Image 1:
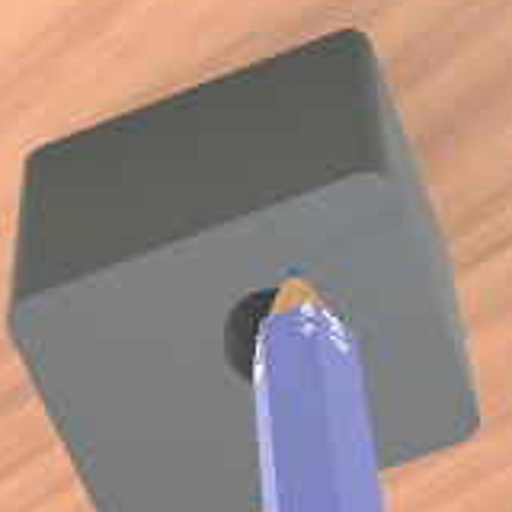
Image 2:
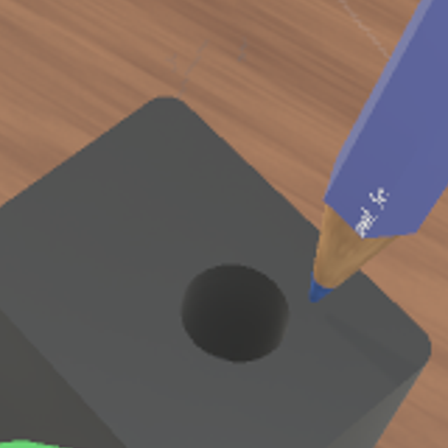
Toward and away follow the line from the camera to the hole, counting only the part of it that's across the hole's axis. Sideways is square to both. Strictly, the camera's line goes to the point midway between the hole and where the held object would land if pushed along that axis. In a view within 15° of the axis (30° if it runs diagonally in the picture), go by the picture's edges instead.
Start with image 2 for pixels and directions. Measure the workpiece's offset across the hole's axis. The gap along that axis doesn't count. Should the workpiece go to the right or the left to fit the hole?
It should go to the left.
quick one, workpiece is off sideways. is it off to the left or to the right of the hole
to the right
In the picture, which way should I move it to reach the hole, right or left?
left
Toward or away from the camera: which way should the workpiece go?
Toward the camera
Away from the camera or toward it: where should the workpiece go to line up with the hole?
Toward it
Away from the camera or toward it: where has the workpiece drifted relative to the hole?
Away from it
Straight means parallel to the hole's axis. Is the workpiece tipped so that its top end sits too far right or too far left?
right
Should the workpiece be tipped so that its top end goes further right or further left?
left
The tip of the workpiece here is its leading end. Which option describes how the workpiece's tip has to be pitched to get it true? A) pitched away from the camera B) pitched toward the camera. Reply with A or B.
A
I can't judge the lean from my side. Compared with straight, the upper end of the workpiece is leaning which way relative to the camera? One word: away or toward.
away
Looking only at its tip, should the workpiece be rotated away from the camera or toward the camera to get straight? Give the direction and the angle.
Away from the camera, 3°
